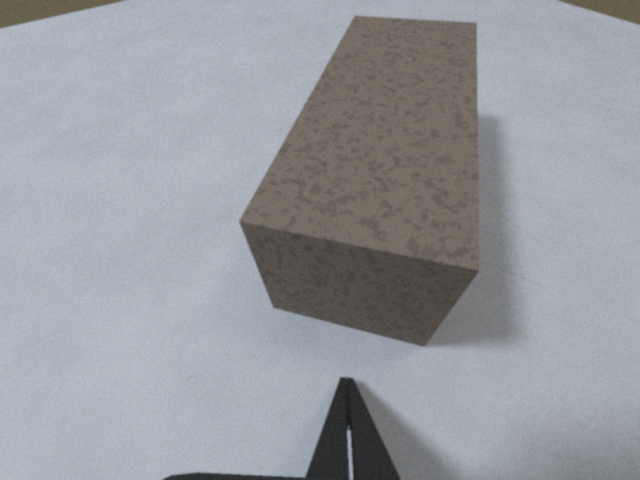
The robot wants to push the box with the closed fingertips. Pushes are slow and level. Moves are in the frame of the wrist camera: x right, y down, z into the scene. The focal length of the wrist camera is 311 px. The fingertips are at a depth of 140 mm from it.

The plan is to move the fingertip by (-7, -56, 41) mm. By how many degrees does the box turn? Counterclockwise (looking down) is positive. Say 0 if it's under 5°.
-9

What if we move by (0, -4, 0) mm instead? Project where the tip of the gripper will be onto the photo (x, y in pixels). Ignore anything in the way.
(346, 377)
